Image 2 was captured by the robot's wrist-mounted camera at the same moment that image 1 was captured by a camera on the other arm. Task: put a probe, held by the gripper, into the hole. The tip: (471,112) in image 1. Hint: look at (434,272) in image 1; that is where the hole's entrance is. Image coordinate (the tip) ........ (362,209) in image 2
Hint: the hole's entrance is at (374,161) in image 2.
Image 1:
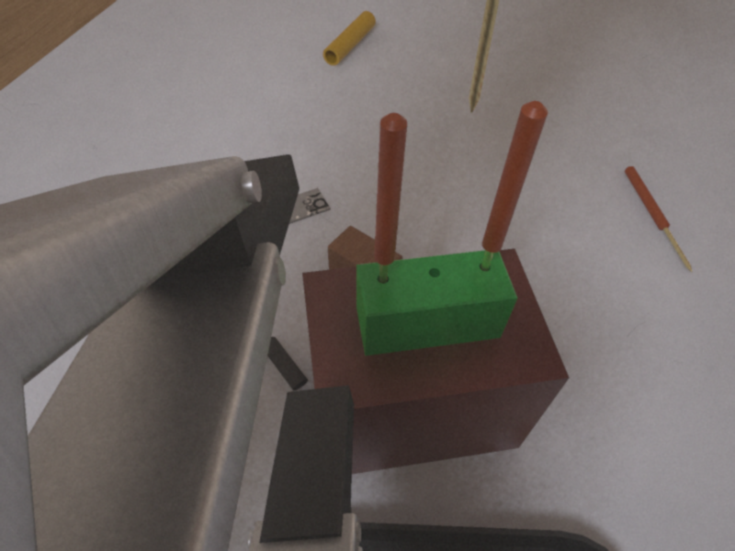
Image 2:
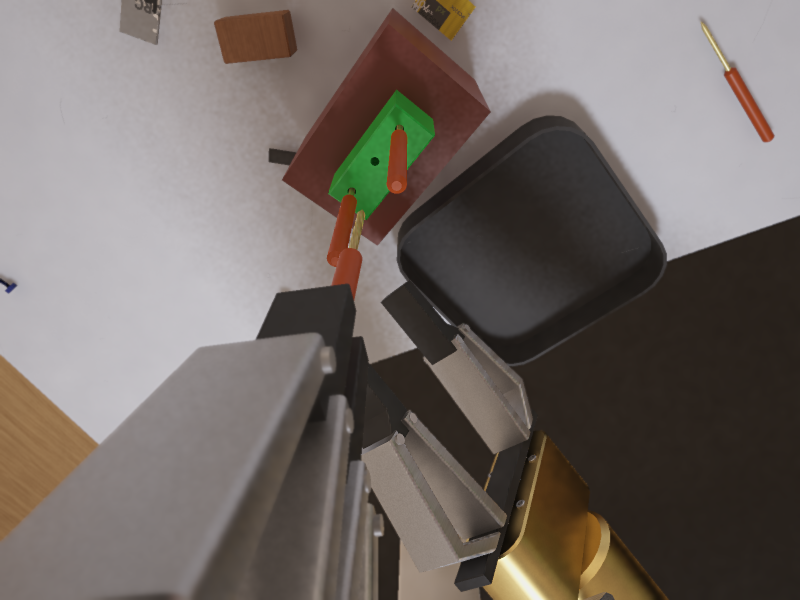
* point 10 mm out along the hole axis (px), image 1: (437,256)
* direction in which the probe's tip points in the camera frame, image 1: [-0.01, 0.62, 0.78]
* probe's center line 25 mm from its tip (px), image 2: (355,237)
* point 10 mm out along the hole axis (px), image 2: (373,168)
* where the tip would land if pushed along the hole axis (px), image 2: (372,152)
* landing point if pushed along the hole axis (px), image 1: (440,264)

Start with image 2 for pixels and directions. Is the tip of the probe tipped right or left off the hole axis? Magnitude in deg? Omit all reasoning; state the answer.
1° right

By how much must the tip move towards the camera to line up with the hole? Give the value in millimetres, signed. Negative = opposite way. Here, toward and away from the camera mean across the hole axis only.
-5

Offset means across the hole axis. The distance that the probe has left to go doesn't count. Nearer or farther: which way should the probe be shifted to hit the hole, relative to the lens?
Farther

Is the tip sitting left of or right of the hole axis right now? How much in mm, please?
2 mm left

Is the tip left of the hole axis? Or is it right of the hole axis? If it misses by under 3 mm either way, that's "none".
none
